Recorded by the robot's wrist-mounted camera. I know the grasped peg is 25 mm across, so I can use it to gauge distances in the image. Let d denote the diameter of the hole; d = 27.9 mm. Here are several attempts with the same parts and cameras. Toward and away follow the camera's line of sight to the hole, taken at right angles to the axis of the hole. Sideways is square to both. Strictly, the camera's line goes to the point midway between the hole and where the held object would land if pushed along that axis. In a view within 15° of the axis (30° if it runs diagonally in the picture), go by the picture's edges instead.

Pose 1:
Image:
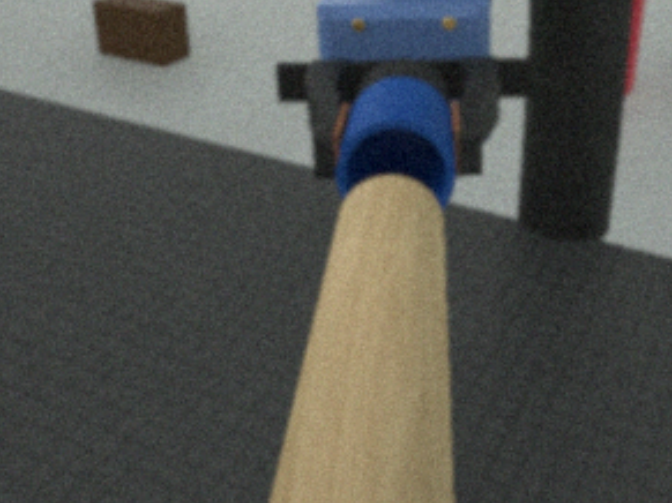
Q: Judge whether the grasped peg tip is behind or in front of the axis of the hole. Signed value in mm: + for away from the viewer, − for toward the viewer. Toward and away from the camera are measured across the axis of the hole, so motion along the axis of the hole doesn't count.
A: 0.0

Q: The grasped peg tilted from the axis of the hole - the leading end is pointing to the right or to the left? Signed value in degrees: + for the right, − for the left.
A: 0
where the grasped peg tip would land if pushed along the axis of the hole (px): (395, 176)

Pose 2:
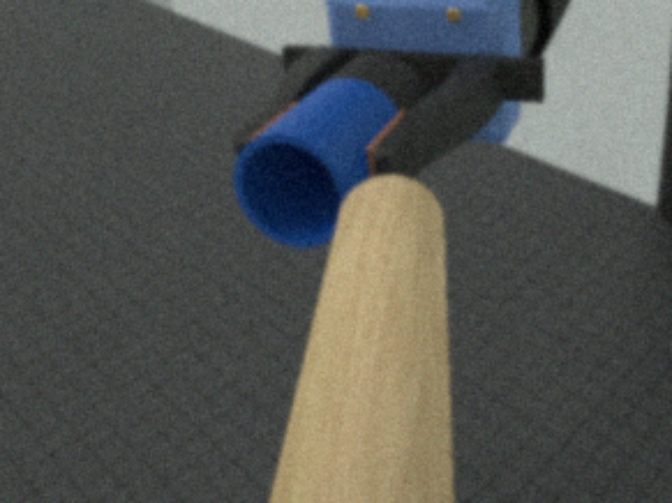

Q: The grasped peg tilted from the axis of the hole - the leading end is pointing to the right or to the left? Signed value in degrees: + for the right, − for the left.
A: -11
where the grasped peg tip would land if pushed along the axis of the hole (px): (400, 210)

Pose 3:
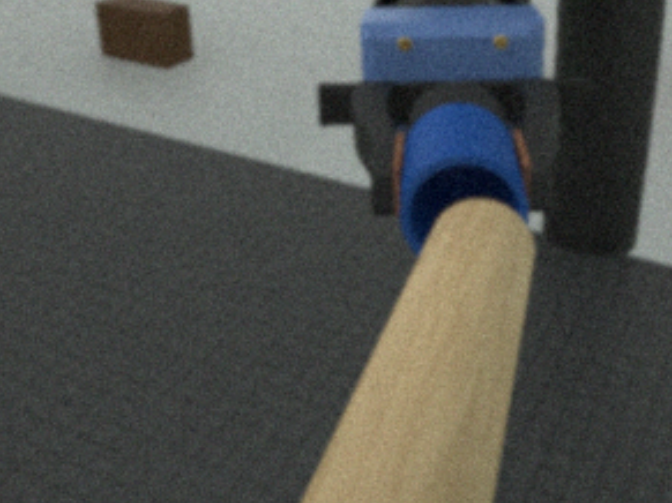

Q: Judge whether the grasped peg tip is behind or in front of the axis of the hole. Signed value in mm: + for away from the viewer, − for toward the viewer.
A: +3.1

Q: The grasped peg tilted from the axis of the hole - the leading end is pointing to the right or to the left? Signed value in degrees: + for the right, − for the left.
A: +11
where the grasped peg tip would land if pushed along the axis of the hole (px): (478, 225)

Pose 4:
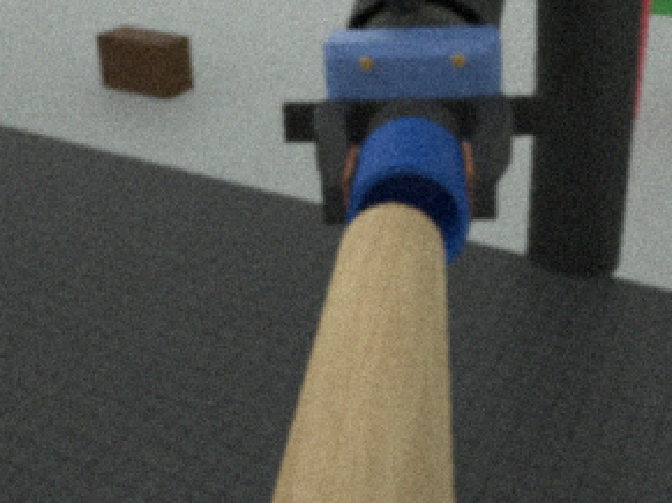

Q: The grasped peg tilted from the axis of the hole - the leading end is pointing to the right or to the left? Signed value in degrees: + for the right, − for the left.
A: 0
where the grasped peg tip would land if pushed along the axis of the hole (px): (395, 221)

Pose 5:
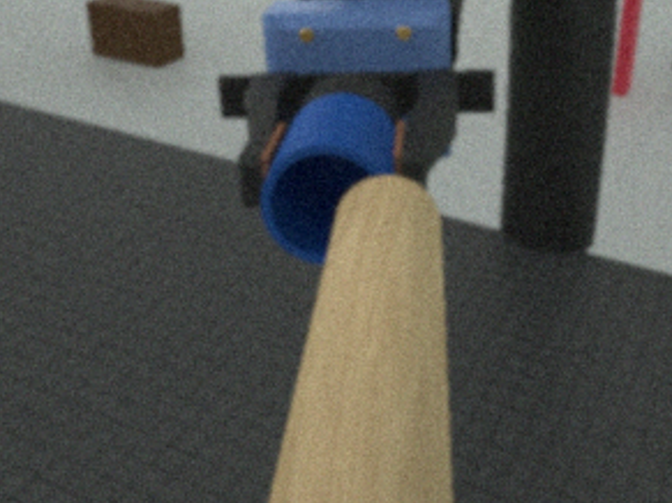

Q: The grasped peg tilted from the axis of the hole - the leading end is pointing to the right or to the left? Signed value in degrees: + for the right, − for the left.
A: 0
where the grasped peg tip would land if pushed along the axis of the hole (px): (389, 210)

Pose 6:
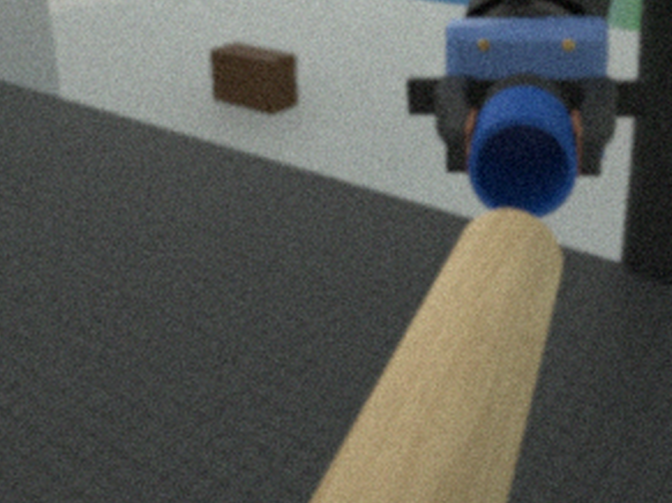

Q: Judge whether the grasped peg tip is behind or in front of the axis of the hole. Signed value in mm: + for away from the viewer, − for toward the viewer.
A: +5.1

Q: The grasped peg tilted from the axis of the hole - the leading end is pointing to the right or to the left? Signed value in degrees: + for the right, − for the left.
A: +8
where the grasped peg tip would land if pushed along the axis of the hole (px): (514, 185)

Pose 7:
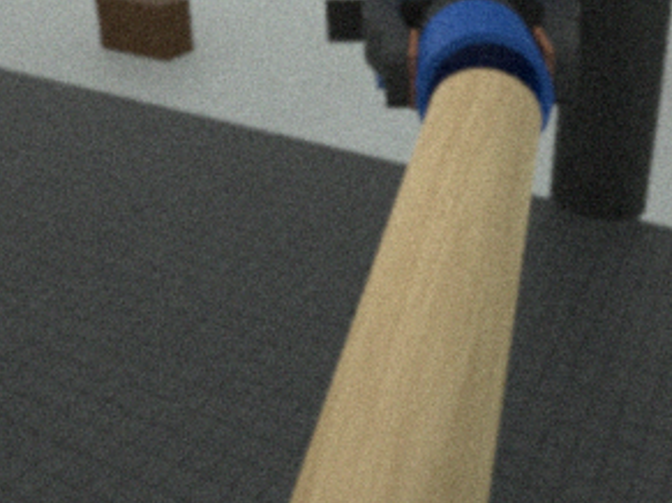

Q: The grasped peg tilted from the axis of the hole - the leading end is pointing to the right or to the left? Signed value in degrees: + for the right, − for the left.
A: +14
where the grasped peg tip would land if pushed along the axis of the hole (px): (481, 99)

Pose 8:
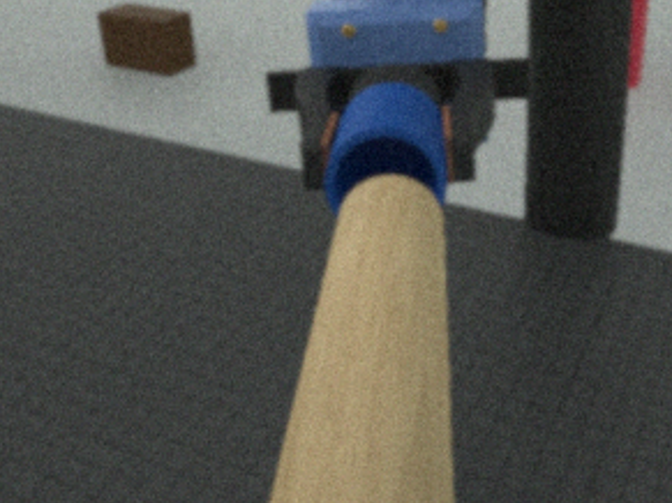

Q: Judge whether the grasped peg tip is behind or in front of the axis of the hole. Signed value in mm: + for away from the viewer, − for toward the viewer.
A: -0.6

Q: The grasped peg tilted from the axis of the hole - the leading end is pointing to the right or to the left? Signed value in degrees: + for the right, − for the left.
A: 0
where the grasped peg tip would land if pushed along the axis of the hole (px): (395, 184)
